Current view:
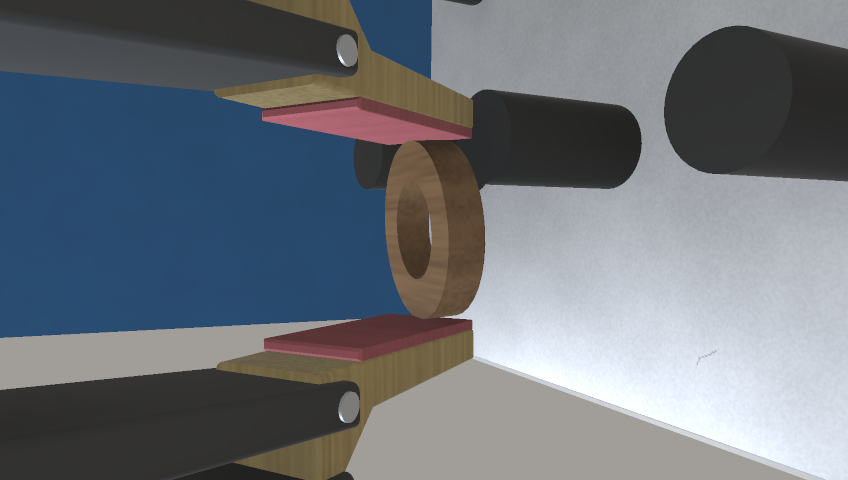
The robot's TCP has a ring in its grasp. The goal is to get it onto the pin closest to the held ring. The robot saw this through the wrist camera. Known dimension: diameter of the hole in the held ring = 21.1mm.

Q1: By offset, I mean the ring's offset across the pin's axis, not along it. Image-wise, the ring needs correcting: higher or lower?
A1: Higher
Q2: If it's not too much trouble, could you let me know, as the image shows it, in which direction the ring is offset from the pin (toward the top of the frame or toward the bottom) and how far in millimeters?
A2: Toward the bottom of the frame, 20 mm
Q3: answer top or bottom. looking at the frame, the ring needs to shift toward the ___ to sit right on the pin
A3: top
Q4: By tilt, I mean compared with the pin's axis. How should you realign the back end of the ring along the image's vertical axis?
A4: Tilt it up
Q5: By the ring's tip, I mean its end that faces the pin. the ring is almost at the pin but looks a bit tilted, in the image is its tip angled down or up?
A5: its tip is angled up.
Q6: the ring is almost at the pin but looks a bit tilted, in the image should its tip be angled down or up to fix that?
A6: its tip should be angled down.
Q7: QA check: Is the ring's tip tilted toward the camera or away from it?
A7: The tip is tilted 8° toward the camera.
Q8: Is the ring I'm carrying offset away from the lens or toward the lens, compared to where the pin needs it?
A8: It's offset away from the lens.
